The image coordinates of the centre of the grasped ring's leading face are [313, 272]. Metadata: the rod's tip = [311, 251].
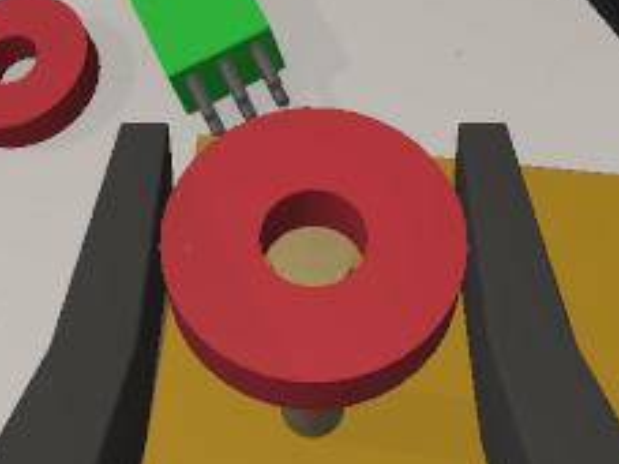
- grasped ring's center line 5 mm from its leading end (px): [313, 245]
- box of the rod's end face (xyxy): [269, 212, 354, 290]
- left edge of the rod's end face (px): [269, 251]
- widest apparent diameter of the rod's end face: 85 px
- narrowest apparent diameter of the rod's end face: 77 px
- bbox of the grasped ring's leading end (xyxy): [167, 146, 459, 411]
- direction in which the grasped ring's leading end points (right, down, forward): [0.00, 0.49, 0.87]
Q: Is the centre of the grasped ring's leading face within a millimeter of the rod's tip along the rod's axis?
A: yes
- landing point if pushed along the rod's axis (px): [313, 275]
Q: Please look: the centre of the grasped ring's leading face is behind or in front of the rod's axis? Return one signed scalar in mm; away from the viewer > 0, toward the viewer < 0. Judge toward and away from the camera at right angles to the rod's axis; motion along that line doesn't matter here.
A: -2.2
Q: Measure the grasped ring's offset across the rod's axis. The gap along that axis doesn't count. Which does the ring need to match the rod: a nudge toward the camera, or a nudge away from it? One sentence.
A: It needs a nudge away from the camera.
